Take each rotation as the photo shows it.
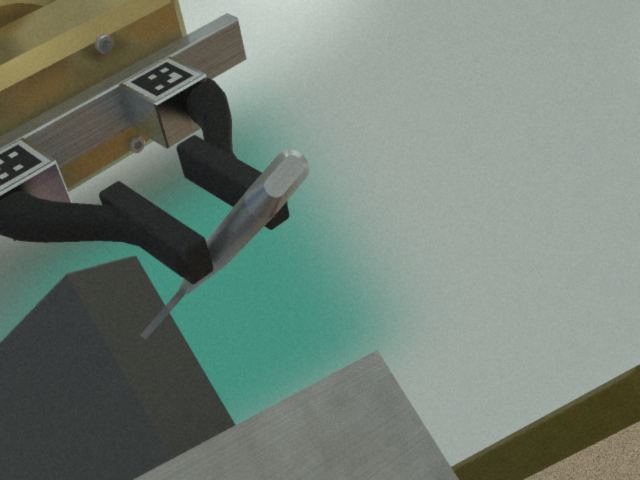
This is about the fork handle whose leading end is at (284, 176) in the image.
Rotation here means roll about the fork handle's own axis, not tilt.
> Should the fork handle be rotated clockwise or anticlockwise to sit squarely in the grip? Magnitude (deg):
14° clockwise
